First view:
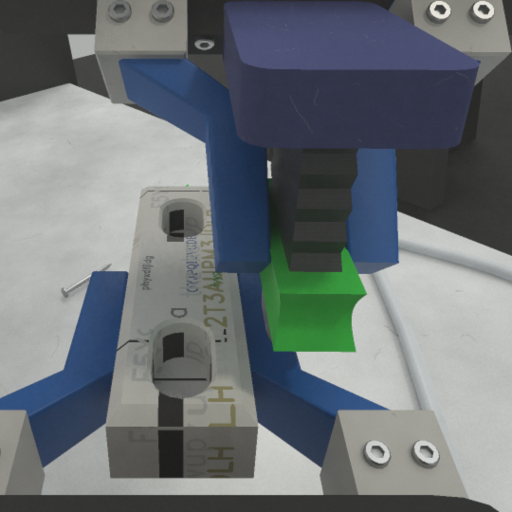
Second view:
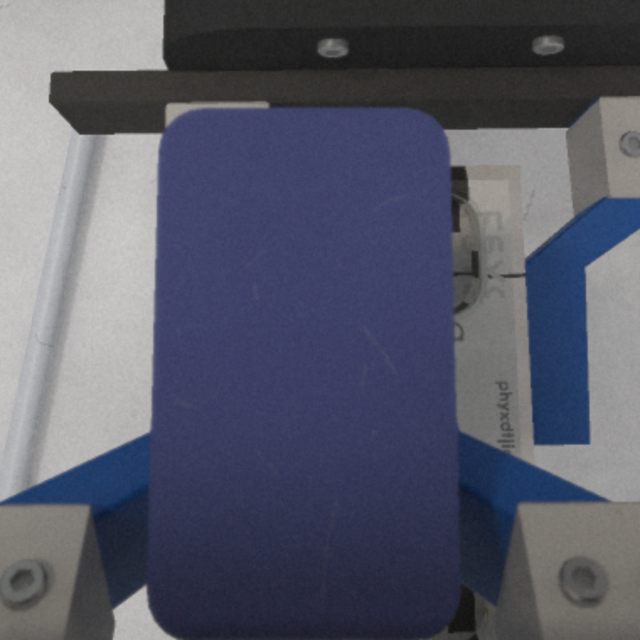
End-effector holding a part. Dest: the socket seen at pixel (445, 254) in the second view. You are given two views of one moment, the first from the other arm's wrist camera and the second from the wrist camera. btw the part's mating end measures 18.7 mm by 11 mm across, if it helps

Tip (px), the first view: (290, 319)
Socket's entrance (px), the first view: (181, 354)
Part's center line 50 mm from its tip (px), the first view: (317, 77)
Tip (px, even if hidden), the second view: (306, 312)
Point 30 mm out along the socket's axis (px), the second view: (479, 259)
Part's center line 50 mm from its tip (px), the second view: (304, 352)
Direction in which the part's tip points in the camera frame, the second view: [-0.01, 0.17, 0.99]
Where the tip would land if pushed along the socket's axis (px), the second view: (306, 312)
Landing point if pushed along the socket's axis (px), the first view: (289, 323)
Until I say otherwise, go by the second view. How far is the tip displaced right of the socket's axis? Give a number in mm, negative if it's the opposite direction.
-22
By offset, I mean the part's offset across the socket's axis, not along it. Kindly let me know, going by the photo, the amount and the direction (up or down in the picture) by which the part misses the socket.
Down, 9 mm
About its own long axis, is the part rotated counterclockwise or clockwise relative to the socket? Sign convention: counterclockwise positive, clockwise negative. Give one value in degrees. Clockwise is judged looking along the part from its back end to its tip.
-0.8
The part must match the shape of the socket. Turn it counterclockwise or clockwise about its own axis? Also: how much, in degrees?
Counterclockwise, 0.8°
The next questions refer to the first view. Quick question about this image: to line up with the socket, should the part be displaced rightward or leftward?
It should be displaced leftward.
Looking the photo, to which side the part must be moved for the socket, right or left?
Left
